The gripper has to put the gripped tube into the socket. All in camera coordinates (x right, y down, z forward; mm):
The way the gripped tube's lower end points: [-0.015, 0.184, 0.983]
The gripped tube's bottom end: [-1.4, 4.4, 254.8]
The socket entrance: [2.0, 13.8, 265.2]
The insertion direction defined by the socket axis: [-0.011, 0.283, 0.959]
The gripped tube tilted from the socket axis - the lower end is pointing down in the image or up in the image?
Up

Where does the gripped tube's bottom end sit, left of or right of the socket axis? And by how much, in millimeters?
Left, 4 mm

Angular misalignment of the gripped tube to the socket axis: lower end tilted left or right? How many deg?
0°

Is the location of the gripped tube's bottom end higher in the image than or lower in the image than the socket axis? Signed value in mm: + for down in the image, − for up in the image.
-6
